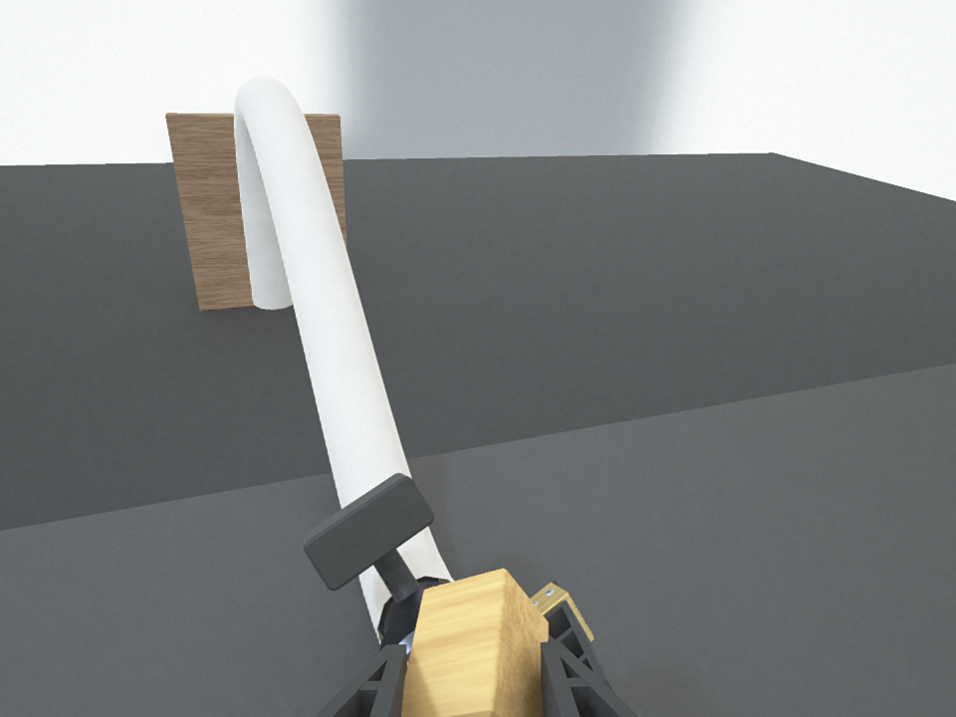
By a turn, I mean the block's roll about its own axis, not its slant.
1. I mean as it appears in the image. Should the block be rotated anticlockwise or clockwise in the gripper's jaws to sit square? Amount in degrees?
30 degrees clockwise
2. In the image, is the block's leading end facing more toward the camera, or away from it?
Away
